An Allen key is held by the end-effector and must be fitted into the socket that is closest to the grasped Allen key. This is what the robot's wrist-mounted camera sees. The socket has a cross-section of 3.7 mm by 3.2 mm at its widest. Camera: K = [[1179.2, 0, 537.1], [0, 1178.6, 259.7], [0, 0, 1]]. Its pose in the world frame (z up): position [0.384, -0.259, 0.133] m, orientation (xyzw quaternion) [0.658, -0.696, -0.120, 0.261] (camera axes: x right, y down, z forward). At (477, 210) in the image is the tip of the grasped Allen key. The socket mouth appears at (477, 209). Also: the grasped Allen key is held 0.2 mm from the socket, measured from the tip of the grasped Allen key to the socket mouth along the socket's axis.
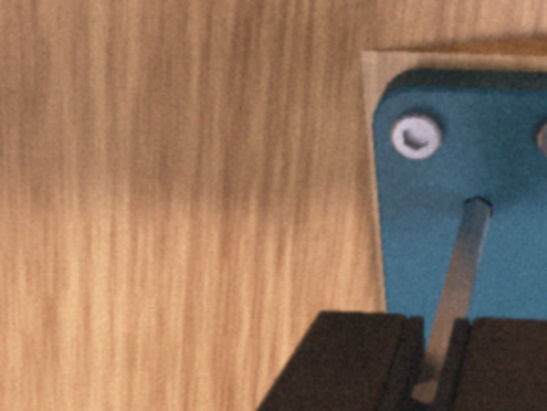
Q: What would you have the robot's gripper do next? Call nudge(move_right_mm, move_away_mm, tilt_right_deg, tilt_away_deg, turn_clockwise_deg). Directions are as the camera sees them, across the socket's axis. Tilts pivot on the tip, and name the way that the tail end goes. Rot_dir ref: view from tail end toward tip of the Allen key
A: nudge(0.0, -0.1, 0, 0, 0)
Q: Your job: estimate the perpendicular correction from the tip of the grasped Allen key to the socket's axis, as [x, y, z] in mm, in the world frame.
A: [0.1, 0.0, 0.0]
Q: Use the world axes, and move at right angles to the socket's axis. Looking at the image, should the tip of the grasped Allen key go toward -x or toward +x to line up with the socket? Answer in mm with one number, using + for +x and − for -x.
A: 0.1
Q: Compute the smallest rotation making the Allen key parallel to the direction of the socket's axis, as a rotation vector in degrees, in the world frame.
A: [0, 0, 0]
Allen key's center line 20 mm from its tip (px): (455, 301)
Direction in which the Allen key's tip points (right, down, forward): [0.07, -0.52, 0.85]
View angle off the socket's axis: 30 deg
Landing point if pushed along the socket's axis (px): (477, 209)
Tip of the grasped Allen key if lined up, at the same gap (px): (477, 210)
